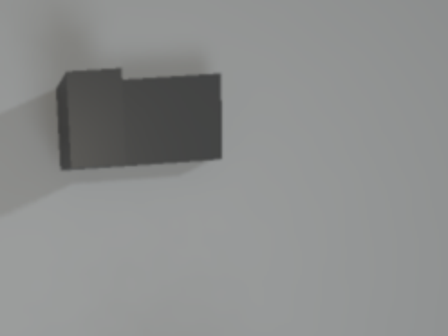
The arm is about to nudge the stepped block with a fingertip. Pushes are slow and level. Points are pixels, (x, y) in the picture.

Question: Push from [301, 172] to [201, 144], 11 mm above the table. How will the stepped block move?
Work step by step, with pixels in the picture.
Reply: In the picture, it goes mostly left.
The center of mass is at [121, 123].
The push's line passes through the center of mass.
Pushing left, through the center of mass, slides it with almost no turn.
Answer: It slides along with almost no turn.
